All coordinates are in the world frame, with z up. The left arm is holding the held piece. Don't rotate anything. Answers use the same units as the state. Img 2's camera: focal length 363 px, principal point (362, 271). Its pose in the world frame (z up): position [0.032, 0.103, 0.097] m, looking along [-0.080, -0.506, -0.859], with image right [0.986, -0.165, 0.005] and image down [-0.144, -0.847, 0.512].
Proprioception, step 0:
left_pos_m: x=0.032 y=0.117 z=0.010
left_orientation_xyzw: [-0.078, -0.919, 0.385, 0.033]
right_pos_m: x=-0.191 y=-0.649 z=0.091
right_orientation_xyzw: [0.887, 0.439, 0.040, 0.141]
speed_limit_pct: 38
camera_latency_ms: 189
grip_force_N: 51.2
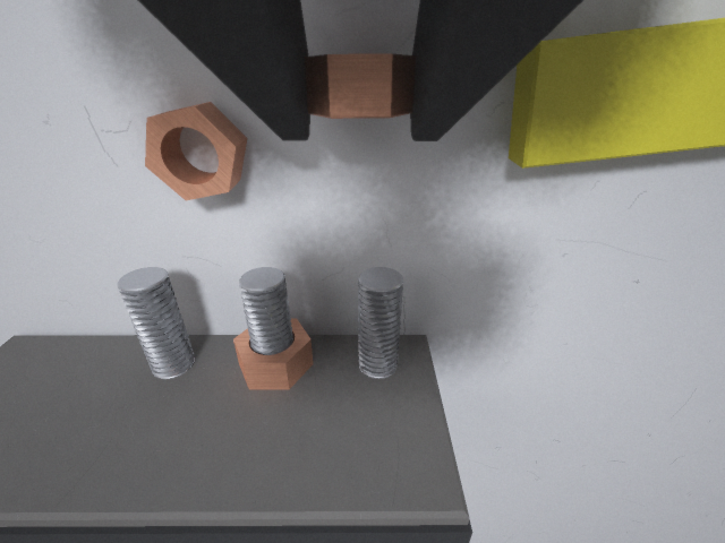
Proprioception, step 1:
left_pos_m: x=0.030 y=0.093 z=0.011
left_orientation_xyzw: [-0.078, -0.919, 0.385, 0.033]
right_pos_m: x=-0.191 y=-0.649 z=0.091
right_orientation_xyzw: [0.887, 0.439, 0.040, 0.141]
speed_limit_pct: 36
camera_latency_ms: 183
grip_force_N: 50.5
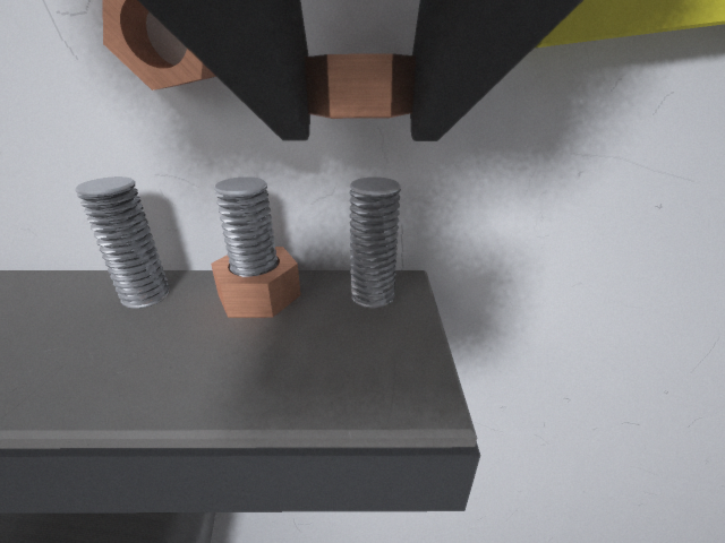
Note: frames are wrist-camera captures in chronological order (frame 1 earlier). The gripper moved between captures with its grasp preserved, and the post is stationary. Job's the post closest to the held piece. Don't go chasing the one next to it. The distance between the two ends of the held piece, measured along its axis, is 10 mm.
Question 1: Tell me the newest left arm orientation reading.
[-0.078, -0.919, 0.385, 0.033]
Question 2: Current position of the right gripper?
x=-0.191 y=-0.649 z=0.091
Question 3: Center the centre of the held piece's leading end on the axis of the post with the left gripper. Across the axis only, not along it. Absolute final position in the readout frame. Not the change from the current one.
x=0.033 y=0.092 z=0.011
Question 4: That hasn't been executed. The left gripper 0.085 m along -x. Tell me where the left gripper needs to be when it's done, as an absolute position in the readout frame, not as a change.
x=-0.055 y=0.093 z=0.011
